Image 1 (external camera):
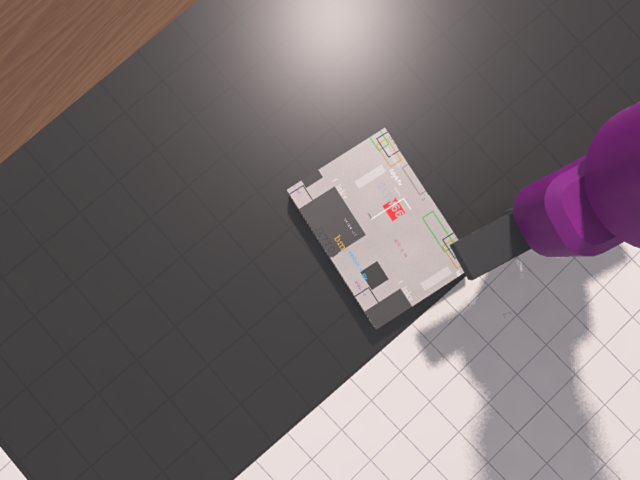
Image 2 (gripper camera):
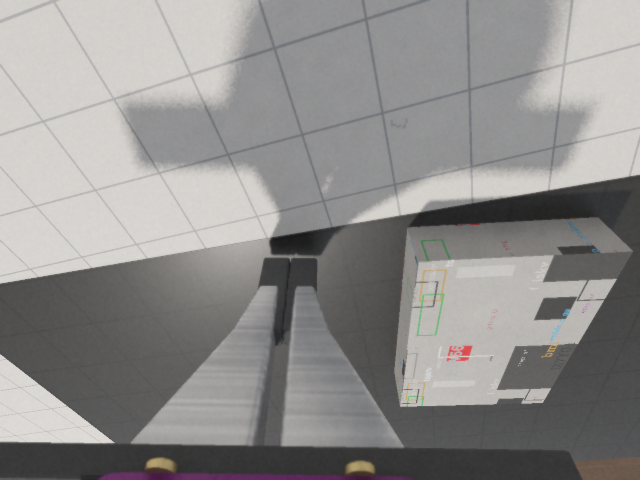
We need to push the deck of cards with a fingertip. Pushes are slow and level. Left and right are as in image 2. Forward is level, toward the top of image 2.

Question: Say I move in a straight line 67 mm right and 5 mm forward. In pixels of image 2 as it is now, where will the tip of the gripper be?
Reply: [502, 255]

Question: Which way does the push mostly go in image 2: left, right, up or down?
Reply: right

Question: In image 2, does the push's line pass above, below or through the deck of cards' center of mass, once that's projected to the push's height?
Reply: Above it

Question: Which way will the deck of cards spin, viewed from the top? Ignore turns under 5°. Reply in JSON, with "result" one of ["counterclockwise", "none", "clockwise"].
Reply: {"result": "clockwise"}

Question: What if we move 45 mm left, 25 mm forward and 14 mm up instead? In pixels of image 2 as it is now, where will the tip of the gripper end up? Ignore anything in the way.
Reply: [106, 227]

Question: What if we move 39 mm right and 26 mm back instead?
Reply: [399, 317]

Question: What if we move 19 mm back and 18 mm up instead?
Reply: [289, 347]

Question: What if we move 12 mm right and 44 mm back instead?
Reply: [325, 346]
